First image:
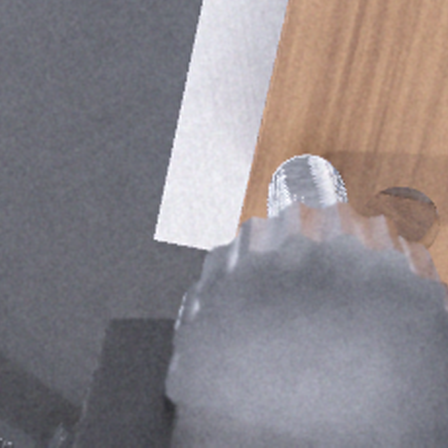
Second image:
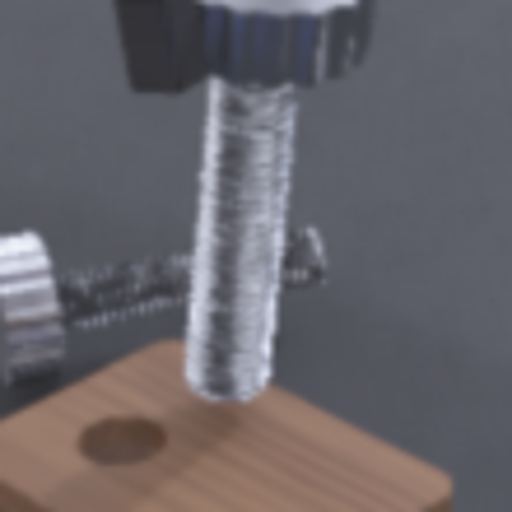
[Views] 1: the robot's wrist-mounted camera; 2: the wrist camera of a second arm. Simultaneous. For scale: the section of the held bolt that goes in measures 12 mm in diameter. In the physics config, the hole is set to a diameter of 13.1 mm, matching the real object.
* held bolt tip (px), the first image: (306, 190)
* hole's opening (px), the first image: (399, 224)
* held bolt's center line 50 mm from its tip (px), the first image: (316, 314)
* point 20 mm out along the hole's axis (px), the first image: (412, 286)
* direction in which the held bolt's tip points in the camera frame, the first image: [-0.03, -0.07, 1.00]
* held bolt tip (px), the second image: (225, 380)
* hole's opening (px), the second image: (121, 440)
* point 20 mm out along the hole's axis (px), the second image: (112, 319)
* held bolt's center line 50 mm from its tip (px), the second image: (255, 78)
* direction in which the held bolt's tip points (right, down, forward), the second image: [-0.08, 0.83, 0.55]
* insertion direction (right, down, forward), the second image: [0.04, 0.88, 0.47]
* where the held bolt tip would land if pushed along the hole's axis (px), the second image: (226, 406)
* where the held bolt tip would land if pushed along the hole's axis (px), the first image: (306, 178)
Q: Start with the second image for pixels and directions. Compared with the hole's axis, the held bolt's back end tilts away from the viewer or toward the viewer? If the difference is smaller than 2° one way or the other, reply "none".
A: toward
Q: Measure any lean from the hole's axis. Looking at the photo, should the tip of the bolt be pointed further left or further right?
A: It should be pointed further right.
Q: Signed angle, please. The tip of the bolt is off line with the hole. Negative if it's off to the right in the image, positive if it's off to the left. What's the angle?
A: 6.7°
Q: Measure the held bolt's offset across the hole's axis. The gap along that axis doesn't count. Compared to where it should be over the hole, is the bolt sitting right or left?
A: right
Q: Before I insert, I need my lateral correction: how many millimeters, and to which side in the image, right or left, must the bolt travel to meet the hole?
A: 15.5 mm, left
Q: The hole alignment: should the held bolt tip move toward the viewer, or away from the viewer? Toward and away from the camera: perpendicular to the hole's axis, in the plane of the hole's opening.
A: toward
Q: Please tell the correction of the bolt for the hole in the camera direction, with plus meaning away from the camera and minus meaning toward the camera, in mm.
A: -7.2 mm
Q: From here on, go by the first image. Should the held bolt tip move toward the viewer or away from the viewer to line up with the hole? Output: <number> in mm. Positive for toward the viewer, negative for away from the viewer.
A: -9.8
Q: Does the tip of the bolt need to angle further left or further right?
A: Further right
